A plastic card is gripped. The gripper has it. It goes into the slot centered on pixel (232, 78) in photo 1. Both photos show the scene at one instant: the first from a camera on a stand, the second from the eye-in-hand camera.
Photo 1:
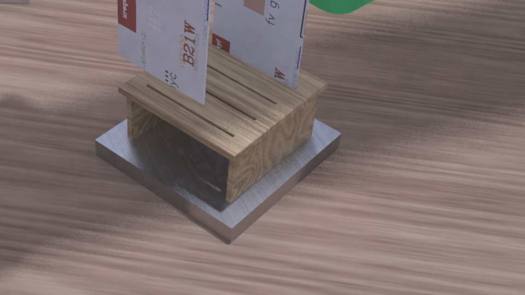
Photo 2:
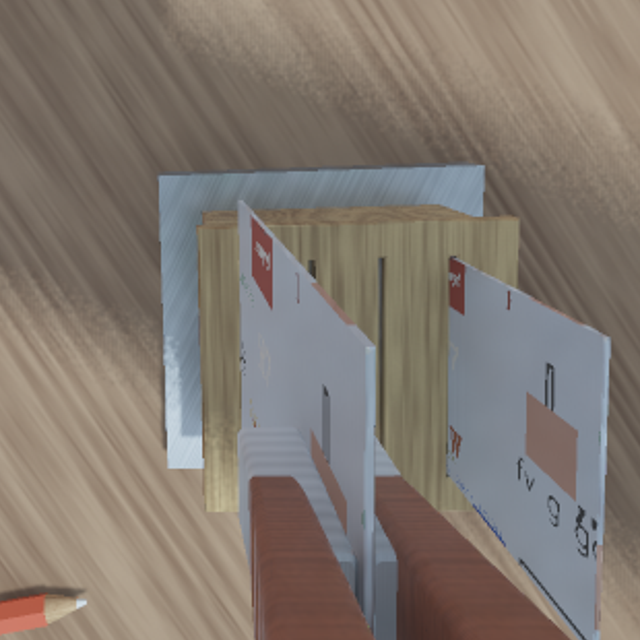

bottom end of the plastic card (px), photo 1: [160, 79]
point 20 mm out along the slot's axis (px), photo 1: [235, 45]
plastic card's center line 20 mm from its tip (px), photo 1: [161, 44]
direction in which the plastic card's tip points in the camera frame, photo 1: [-0.09, 0.74, 0.67]
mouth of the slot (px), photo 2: [382, 370]
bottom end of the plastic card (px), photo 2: [242, 318]
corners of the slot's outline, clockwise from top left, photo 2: [379, 262], [386, 261], [385, 474], [379, 474]
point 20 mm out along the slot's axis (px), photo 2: [416, 409]
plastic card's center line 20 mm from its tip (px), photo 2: [256, 353]
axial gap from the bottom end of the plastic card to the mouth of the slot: 9.8 mm
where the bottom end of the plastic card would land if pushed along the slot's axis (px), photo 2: [236, 305]
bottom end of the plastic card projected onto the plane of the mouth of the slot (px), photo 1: [160, 95]
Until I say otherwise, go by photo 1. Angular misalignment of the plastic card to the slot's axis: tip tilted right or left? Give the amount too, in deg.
0 degrees
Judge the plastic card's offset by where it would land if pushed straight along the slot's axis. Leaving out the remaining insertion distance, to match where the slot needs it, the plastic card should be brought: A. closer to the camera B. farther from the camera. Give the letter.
B
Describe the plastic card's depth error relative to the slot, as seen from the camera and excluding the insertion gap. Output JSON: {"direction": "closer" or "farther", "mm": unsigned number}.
{"direction": "closer", "mm": 16.1}
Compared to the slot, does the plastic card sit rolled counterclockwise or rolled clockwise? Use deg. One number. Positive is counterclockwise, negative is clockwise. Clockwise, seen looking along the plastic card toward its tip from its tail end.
0
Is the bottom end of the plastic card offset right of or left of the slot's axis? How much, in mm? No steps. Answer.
left, 34.7 mm
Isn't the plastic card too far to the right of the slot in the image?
No
